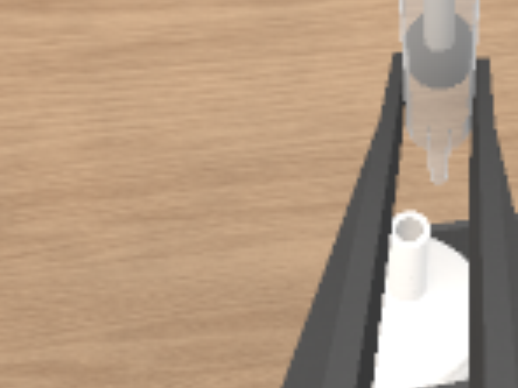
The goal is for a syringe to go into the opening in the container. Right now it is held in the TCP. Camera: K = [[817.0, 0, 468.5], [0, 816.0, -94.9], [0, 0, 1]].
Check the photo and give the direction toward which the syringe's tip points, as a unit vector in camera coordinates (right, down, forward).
[-0.03, 0.67, 0.75]
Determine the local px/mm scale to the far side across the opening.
4.1
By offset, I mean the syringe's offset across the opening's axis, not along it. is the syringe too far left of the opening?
no
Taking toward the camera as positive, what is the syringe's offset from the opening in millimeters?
6 mm
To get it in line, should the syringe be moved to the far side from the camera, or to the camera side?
To the far side from the camera, 6 mm.
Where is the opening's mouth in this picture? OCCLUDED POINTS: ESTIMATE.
(409,229)
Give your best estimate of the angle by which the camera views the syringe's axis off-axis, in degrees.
23.4 degrees
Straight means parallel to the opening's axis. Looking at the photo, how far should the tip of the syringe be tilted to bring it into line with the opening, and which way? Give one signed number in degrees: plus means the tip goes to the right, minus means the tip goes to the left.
-1.9°
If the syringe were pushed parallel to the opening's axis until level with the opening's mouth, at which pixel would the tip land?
(433,257)
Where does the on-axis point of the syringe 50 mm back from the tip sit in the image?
(439,32)
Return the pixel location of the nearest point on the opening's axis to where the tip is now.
(412,149)
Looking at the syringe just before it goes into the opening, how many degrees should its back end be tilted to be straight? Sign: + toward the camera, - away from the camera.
-14.3°
